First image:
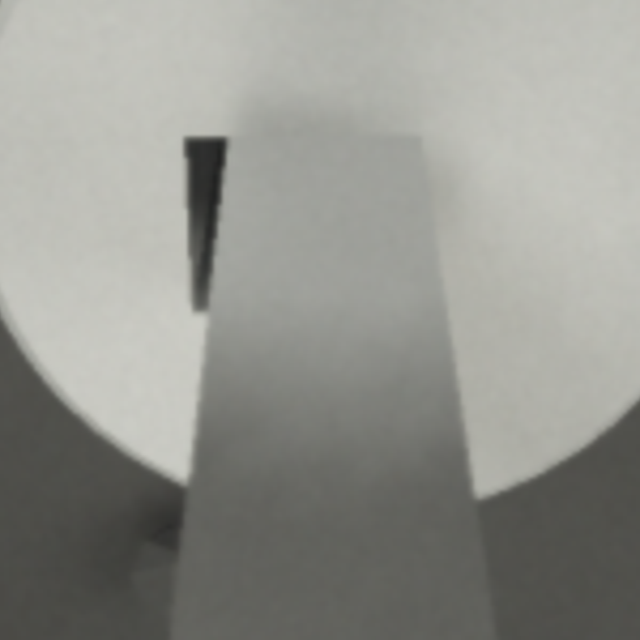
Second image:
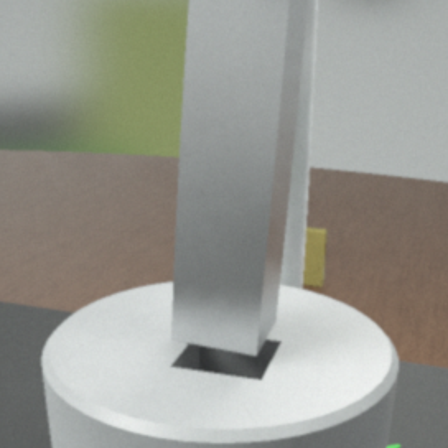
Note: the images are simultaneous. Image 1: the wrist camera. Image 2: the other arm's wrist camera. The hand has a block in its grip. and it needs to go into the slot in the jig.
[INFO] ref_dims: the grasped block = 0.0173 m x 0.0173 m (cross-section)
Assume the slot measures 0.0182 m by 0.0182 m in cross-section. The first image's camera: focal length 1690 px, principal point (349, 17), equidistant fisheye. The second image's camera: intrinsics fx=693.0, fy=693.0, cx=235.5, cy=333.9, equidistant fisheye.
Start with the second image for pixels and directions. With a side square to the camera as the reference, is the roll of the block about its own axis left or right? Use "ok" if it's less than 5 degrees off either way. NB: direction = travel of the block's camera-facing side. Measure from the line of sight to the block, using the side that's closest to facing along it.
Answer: left
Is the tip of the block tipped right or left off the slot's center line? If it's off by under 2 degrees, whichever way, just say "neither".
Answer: left
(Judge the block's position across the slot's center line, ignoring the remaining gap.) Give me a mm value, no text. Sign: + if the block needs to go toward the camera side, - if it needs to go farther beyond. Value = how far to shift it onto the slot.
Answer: 4.4
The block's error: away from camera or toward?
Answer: Away from the camera.
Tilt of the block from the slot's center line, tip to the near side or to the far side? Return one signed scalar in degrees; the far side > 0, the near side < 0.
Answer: 0.8
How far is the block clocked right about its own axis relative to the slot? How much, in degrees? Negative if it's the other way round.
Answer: 0.0
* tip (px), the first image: (326, 220)
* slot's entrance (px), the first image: (283, 226)
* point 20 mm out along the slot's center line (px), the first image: (278, 317)
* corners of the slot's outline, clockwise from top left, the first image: (183, 136), (379, 134), (379, 312), (191, 313)
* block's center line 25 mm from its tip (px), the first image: (328, 354)
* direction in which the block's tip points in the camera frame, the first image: [-0.02, -0.32, 0.95]
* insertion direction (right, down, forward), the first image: [-0.02, -0.26, 0.96]
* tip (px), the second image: (225, 331)
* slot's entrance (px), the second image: (228, 353)
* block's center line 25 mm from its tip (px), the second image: (234, 213)
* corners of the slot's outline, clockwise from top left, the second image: (199, 330), (282, 341), (261, 380), (169, 366)
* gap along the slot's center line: 0.29 cm
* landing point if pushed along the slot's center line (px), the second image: (225, 344)
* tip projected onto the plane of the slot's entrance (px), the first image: (325, 208)
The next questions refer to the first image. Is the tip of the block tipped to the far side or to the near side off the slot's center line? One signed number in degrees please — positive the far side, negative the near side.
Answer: -3.2
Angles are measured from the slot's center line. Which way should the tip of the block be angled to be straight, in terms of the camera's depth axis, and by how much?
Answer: Away from the camera, 3.2°
